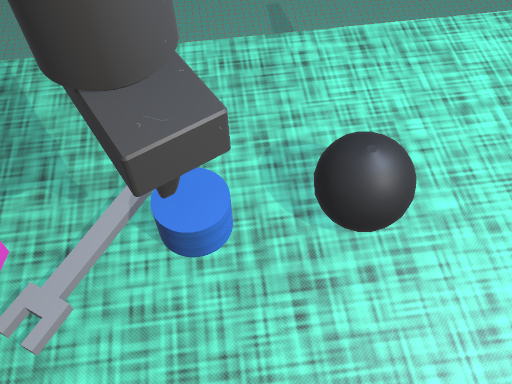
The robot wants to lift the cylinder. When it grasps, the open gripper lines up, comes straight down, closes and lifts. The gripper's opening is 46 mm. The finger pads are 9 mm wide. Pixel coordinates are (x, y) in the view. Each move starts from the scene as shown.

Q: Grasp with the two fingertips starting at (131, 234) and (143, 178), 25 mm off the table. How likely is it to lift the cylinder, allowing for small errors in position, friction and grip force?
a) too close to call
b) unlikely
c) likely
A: b

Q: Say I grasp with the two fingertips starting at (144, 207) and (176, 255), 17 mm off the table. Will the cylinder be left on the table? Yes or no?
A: Yes

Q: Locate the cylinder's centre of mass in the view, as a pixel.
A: (193, 212)
